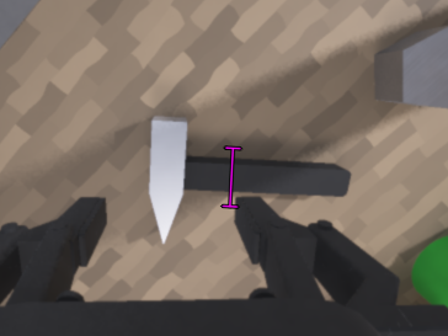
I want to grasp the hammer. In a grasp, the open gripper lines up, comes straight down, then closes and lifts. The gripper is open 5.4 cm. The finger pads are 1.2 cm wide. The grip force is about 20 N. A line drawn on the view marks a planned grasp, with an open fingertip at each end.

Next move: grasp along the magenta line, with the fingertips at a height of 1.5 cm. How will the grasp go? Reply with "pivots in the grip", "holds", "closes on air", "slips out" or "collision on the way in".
pivots in the grip
